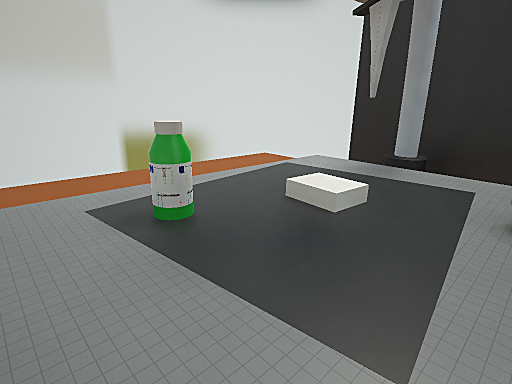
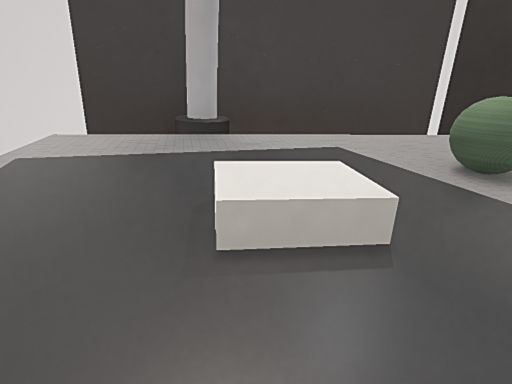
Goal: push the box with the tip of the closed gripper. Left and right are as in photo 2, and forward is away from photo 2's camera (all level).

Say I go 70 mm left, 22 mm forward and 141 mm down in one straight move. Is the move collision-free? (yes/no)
no
